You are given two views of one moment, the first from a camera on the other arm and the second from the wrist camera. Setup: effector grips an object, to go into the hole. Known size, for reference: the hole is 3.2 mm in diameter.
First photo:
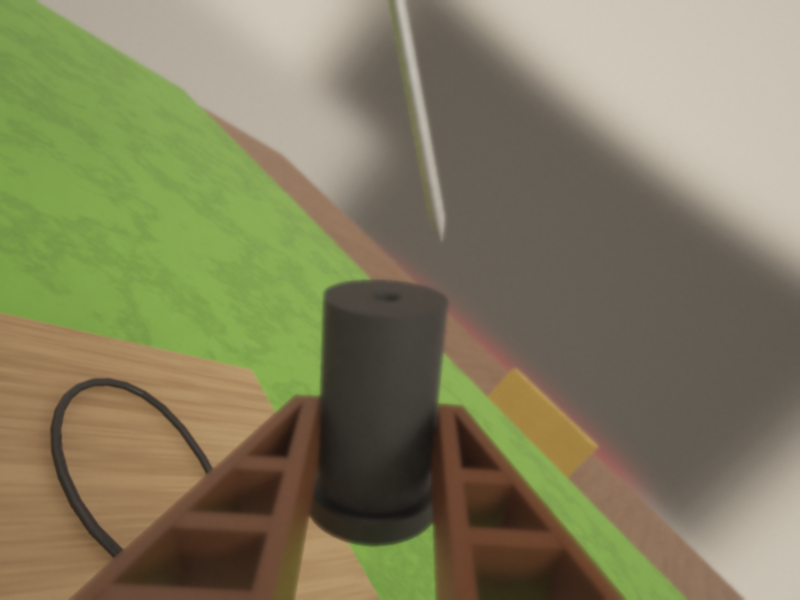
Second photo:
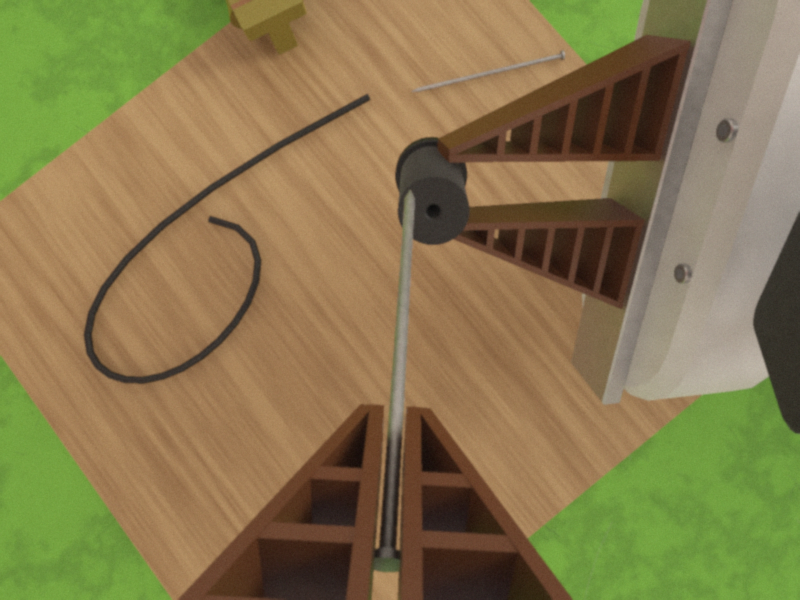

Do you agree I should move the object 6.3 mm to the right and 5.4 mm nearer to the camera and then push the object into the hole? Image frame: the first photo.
No. That move goes the wrong way. Swing the object's back end 16° to the right, pivoting on its leading end. Move the object 6.3 mm to the left and 5.4 mm nearer to the camera. Then guide it straight in.
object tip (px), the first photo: [441, 240]
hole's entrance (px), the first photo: [386, 296]
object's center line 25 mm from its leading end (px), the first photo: [402, 31]
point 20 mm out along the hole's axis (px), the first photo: [397, 125]
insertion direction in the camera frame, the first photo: [-0.07, 0.95, 0.30]
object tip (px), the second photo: [410, 190]
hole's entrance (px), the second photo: [433, 212]
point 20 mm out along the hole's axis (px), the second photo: [436, 250]
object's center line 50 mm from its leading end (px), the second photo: [396, 400]
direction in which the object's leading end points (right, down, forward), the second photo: [0.05, -0.70, 0.71]
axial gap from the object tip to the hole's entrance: 6.3 mm
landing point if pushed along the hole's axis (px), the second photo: [410, 181]
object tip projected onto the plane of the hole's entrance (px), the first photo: [436, 288]
